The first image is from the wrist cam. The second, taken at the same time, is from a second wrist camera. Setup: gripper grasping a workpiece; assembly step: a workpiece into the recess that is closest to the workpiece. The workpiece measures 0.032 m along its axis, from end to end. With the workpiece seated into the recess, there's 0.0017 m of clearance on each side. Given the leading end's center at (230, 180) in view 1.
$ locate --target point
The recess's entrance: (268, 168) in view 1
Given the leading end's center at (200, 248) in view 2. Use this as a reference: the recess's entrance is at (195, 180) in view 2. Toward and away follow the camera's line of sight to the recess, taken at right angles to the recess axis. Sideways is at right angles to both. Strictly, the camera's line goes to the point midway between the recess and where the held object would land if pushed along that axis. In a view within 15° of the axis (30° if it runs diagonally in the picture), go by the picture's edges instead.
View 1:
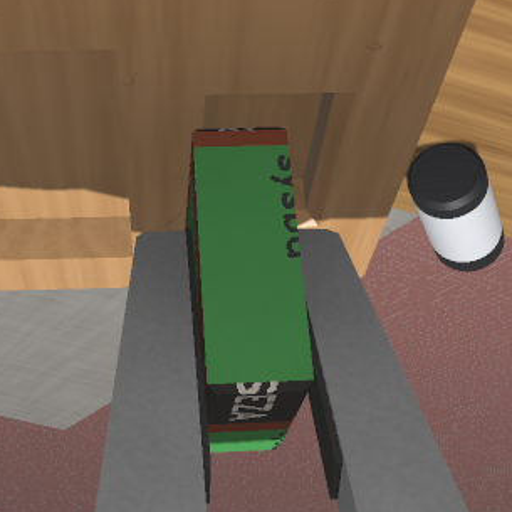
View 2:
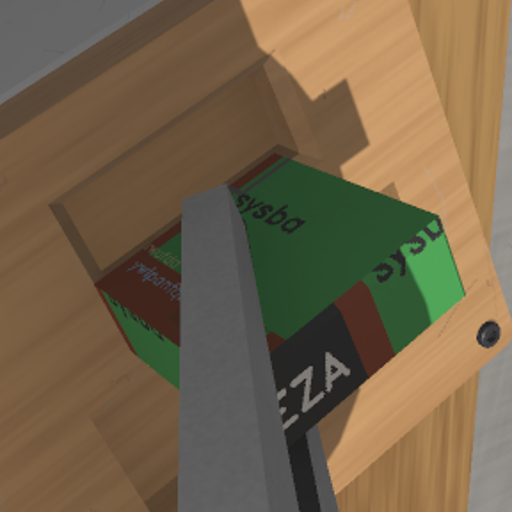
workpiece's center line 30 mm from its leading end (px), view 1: (247, 409)
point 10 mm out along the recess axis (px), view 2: (236, 203)

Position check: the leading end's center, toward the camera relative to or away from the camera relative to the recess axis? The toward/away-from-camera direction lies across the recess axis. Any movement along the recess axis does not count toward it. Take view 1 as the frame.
toward
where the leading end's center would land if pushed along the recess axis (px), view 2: (182, 236)

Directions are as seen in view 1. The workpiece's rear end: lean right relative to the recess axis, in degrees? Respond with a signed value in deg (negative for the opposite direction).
1
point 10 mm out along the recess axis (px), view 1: (273, 233)
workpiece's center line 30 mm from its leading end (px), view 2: (350, 333)
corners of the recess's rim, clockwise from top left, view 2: (68, 207), (271, 68), (307, 156), (118, 295)
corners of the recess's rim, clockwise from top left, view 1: (220, 103), (337, 101), (307, 221), (211, 223)
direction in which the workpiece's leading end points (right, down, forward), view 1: [-0.06, -0.87, 0.48]

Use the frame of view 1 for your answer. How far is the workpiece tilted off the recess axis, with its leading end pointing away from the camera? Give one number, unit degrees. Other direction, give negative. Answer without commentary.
-2

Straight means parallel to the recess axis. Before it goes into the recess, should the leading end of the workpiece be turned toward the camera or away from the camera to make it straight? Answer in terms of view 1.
away

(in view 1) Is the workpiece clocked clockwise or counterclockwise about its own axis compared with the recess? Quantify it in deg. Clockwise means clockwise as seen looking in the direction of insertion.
clockwise, 1°
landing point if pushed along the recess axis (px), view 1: (228, 150)
